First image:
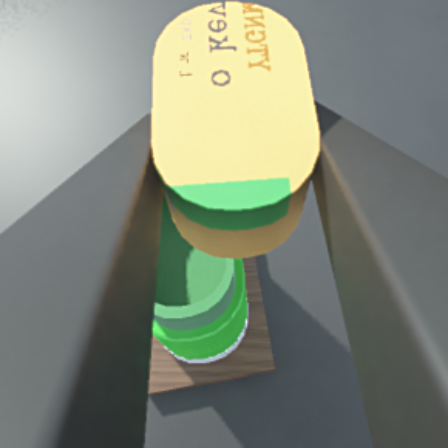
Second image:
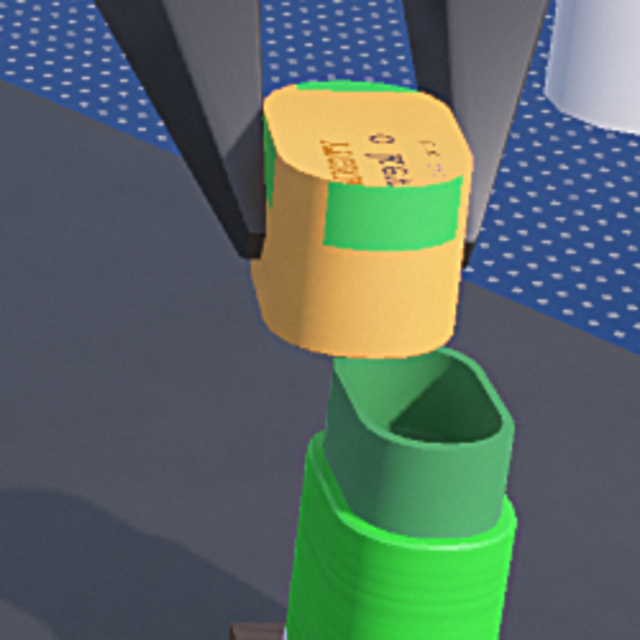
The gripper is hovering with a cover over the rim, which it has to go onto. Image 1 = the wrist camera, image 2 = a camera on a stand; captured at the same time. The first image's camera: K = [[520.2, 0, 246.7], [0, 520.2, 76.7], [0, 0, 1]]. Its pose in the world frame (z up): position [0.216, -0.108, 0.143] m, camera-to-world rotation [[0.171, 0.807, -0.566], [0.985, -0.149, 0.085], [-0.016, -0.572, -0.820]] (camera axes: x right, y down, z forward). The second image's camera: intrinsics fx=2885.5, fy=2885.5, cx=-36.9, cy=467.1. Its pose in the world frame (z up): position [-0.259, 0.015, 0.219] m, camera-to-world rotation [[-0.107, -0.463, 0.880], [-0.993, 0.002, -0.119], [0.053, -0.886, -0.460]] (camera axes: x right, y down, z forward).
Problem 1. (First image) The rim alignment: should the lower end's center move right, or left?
left
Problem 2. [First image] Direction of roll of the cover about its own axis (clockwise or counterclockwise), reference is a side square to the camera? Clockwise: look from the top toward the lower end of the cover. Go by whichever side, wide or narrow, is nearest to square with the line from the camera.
counterclockwise
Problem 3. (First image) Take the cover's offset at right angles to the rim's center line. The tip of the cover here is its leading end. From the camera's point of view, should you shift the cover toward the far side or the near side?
The near side
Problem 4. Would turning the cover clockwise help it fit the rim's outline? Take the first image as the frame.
No.
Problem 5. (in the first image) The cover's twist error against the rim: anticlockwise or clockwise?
The twist error is clockwise.
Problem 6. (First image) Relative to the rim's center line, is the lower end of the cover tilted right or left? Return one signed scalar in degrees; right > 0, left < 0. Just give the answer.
-1
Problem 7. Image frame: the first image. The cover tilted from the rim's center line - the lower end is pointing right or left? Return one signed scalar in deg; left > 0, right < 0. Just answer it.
1
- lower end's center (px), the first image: (234, 158)
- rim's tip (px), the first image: (178, 230)
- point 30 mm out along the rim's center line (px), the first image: (160, 183)
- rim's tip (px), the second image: (422, 393)
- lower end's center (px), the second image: (349, 298)
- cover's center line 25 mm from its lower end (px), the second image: (363, 154)
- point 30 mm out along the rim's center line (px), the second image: (445, 229)
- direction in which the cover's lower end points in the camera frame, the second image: [-0.03, 0.89, 0.46]
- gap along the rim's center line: 20.8 mm
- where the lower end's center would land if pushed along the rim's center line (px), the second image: (335, 412)
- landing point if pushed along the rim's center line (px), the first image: (236, 192)
